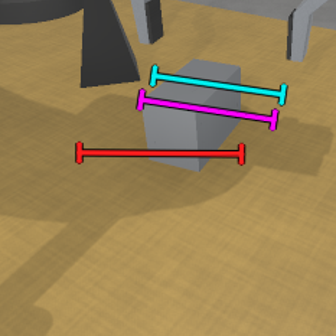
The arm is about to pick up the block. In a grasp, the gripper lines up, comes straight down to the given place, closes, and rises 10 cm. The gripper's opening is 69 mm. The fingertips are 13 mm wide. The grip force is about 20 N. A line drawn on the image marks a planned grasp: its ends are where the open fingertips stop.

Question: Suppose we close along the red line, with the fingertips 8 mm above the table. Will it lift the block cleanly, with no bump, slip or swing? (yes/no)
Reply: no
